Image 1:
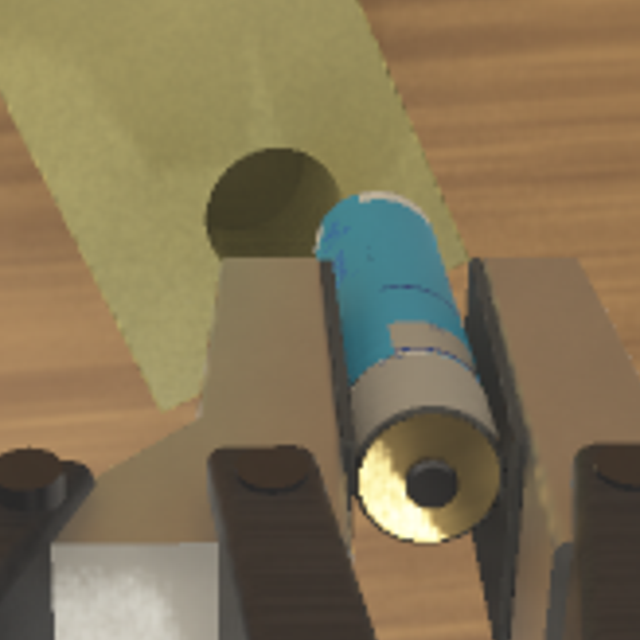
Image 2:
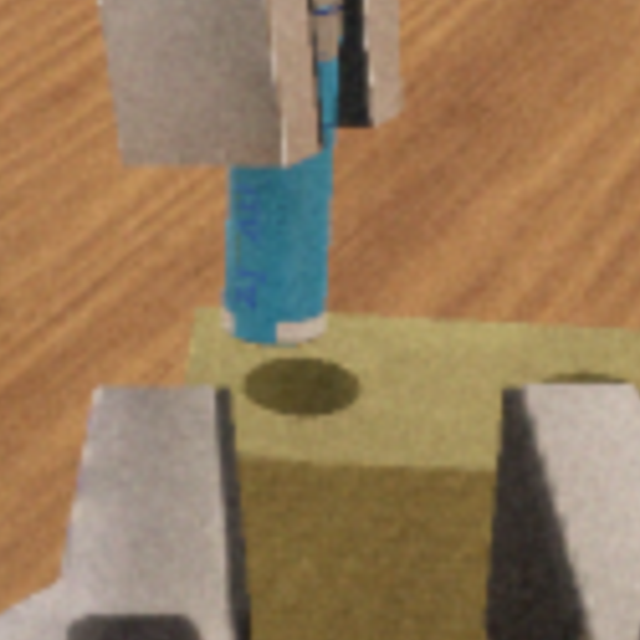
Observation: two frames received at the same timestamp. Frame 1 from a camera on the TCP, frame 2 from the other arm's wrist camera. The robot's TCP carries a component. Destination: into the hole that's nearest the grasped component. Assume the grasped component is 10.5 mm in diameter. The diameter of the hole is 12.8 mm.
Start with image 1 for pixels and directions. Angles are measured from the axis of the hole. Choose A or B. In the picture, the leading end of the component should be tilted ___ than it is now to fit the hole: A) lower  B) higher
A
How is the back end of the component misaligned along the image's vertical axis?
Tilted down
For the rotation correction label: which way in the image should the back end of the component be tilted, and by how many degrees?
Right, 9.3°
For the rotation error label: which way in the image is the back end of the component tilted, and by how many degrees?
Left, 9.3°
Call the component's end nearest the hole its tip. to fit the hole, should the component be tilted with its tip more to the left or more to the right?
left
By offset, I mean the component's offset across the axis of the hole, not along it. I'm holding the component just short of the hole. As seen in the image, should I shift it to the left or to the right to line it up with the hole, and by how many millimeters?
To the left, 6.9 mm
